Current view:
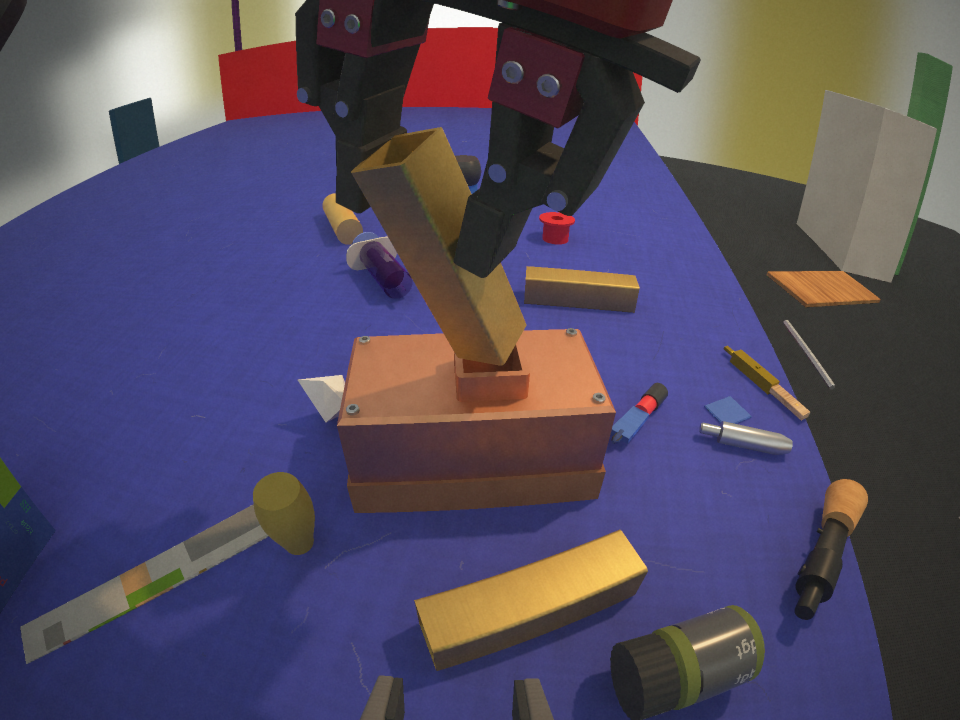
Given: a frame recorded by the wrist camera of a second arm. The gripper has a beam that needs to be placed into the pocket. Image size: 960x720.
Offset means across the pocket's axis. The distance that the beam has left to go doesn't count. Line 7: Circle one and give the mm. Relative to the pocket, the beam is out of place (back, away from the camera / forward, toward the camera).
Forward, toward the camera, 1.9 mm

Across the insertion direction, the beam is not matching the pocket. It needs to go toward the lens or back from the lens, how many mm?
Back from the lens, 1.9 mm.

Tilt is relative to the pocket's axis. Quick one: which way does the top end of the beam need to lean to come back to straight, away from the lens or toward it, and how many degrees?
Away from the lens, 11°

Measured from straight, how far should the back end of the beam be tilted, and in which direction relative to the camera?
11°, away from the camera

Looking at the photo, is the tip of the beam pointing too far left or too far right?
It's pointing too far right.

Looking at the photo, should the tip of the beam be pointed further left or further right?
It should be pointed further left.

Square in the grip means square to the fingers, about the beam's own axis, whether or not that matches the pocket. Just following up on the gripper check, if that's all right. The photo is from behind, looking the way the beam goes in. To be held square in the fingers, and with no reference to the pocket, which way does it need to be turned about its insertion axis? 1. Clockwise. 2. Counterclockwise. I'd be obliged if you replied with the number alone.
1

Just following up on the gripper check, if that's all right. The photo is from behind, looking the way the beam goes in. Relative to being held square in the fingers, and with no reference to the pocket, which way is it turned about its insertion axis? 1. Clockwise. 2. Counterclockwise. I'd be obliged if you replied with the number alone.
2

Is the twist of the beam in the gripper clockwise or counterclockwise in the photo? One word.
counterclockwise

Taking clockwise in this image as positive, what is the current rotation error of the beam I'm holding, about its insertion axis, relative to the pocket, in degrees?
+36°

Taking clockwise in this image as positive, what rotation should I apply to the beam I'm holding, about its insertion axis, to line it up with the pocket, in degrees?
-36°
